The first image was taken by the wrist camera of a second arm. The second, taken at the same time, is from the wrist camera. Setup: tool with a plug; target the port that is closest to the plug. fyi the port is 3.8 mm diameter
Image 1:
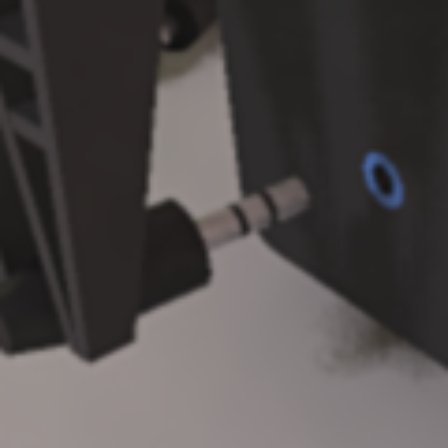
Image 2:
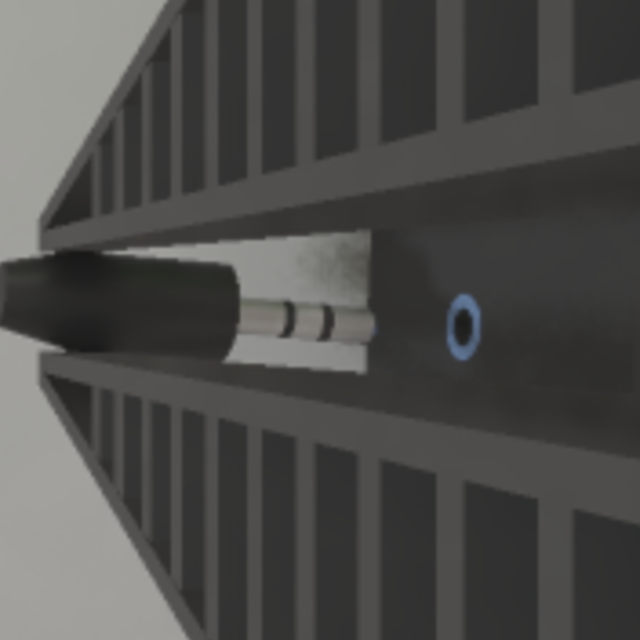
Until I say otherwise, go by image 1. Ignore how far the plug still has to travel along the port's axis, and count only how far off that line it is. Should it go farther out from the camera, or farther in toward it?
Farther out from the camera, 2 mm.
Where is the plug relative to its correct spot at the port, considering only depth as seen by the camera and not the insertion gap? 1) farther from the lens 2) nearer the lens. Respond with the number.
2
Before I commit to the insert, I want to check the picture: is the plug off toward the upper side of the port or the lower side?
It's off toward the upper side in the picture.
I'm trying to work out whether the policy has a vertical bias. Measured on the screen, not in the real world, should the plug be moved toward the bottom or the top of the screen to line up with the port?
Bottom
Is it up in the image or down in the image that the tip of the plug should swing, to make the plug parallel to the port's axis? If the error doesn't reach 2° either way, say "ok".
ok
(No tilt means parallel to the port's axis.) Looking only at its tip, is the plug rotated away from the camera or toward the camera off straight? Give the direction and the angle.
Toward the camera, 3°
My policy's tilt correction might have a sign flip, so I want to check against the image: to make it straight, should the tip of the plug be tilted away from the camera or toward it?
The tip should be tilted away from the camera.
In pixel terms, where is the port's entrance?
(383, 180)
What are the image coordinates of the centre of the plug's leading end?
(303, 191)
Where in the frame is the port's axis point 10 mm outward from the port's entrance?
(307, 215)
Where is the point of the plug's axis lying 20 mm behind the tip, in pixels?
(133, 266)
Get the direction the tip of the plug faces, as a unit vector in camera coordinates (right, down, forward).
[0.82, -0.38, 0.42]
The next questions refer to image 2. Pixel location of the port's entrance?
(463, 327)
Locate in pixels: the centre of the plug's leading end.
(370, 326)
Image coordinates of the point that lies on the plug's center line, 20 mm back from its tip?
(157, 308)
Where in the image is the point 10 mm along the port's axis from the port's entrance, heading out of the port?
(359, 323)
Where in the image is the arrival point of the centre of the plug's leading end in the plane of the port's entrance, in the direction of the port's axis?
(481, 330)
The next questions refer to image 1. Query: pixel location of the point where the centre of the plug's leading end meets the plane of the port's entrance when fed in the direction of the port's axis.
(382, 154)
